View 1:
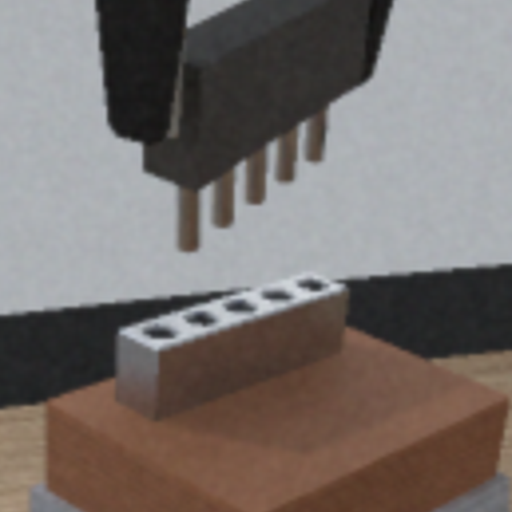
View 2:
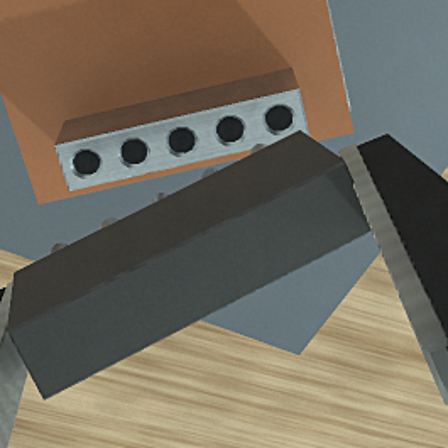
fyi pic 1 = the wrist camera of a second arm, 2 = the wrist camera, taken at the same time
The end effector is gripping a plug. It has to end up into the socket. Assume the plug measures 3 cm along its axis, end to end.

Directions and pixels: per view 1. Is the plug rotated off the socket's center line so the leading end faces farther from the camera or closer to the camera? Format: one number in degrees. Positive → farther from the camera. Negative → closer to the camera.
+14
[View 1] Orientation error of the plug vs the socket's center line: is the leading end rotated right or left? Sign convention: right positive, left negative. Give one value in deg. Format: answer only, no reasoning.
+2
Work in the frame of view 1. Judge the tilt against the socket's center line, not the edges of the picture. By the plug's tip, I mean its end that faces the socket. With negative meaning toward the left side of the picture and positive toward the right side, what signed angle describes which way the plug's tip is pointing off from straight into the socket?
+2°
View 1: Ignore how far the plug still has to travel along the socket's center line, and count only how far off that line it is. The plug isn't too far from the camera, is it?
Yes, it is.
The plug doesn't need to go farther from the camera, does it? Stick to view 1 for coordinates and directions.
No, it doesn't.
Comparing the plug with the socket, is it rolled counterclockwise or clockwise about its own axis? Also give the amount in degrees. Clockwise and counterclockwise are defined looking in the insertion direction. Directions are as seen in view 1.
10° counterclockwise
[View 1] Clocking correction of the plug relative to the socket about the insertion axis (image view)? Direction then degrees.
CW 10 deg
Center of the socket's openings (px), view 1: [240, 306]
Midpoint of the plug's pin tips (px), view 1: [254, 199]
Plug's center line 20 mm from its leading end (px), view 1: [261, 77]
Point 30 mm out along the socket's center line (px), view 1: [259, 109]
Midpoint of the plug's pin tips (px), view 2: [161, 203]
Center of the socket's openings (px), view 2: [181, 142]
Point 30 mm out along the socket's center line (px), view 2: [178, 234]
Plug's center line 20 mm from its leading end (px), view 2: [182, 248]
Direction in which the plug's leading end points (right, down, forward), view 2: [-0.15, -0.11, 0.98]
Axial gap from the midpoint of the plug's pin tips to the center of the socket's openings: 15 mm
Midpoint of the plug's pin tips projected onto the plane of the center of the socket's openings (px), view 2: [165, 159]
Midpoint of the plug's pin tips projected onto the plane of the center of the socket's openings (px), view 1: [244, 297]
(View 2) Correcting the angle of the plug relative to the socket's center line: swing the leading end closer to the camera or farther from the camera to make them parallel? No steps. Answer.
Closer
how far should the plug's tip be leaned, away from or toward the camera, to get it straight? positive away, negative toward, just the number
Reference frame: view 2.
-11°
